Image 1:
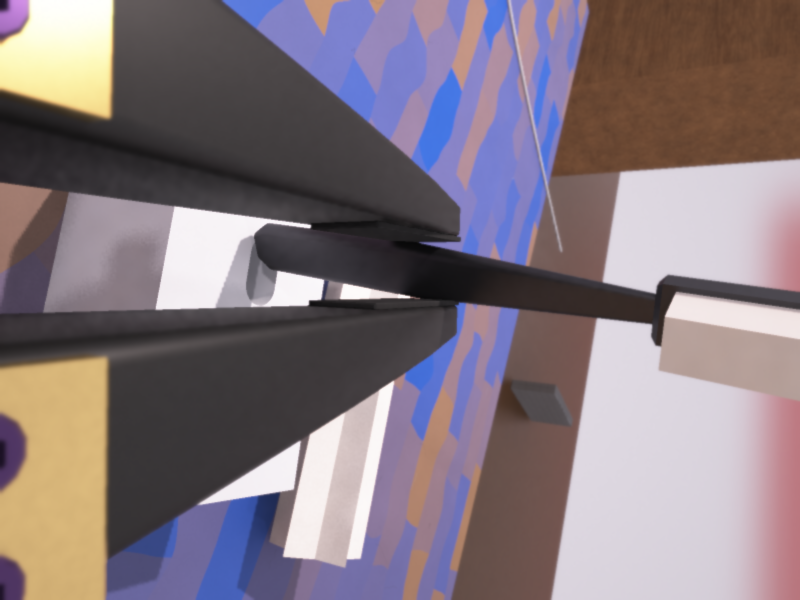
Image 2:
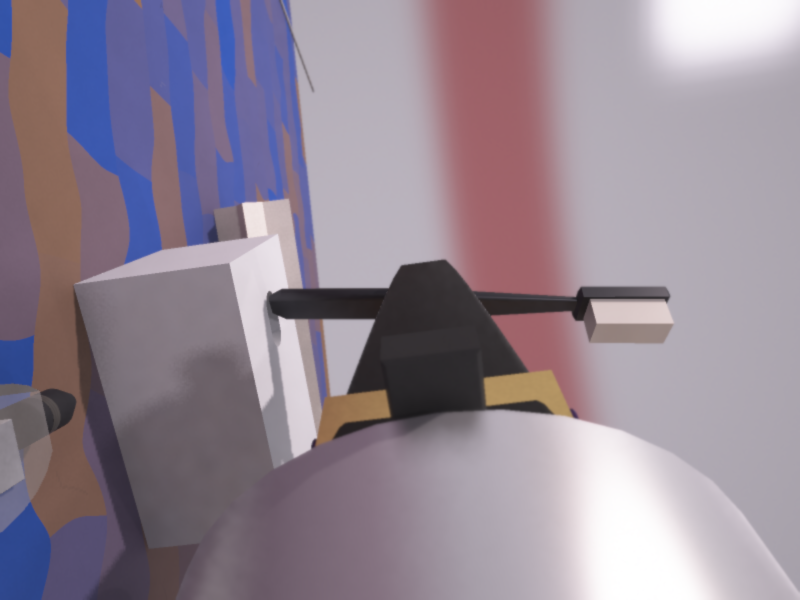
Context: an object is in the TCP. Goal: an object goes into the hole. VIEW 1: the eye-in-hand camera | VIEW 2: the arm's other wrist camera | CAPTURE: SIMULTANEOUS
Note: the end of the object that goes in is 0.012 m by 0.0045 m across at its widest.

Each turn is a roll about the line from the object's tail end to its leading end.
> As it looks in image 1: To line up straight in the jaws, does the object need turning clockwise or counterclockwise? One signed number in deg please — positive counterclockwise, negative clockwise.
-23

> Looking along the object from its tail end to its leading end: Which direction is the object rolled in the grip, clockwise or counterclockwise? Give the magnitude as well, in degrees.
23 degrees counterclockwise

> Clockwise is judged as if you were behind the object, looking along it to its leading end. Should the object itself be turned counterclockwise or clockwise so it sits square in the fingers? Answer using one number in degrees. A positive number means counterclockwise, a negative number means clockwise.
-23

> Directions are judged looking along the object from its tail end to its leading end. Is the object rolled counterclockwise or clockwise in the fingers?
counterclockwise
